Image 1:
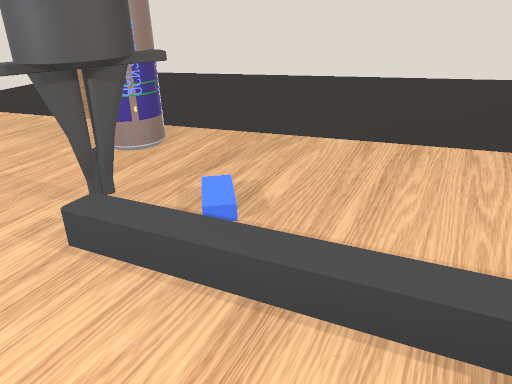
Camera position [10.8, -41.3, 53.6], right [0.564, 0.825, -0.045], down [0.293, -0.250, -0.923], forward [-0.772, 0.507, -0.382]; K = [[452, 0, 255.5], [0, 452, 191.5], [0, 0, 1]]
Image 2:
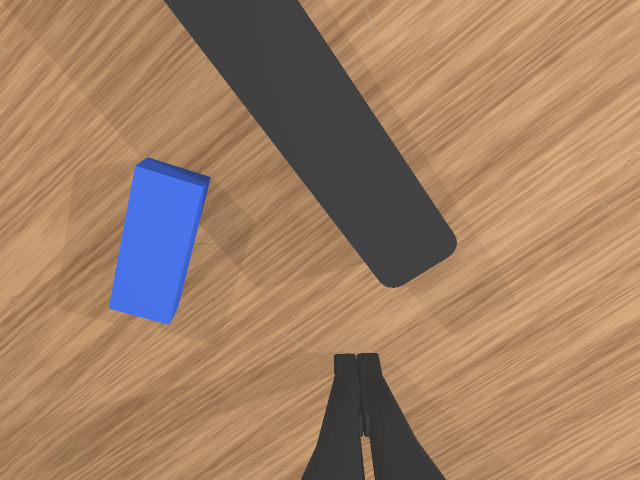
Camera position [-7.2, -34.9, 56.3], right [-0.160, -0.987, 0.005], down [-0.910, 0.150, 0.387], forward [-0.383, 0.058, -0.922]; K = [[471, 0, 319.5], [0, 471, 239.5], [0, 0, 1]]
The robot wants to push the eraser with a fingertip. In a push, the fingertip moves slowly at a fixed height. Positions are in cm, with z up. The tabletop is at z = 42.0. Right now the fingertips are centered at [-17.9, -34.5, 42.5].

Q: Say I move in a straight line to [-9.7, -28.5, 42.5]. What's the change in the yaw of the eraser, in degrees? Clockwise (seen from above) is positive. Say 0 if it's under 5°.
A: -50
